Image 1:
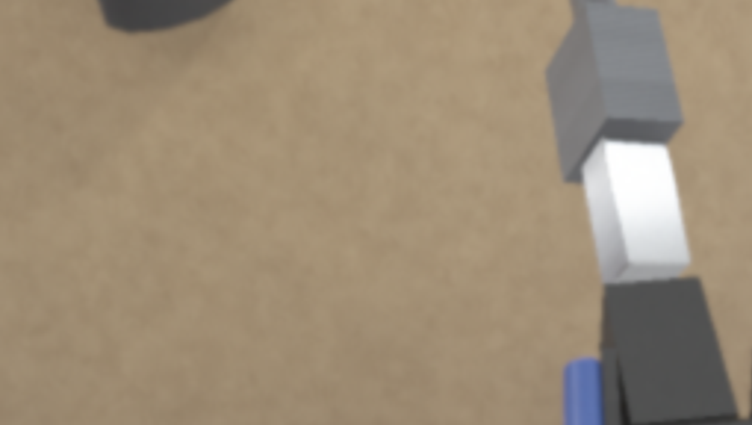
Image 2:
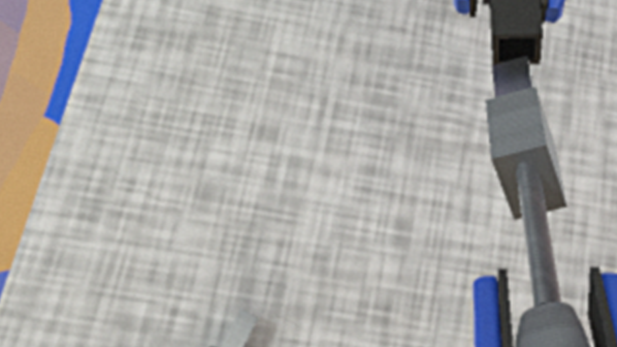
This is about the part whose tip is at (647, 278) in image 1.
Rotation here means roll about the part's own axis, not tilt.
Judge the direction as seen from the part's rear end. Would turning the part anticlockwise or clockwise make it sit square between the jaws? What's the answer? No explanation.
Clockwise

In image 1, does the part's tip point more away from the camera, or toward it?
Toward

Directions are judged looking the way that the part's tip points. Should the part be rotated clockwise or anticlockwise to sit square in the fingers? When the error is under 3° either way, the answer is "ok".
Clockwise

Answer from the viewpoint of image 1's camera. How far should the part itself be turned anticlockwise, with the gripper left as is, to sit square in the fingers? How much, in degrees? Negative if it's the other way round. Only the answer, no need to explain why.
16

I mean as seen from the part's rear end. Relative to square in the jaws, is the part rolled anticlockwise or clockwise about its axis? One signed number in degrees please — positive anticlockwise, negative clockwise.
16
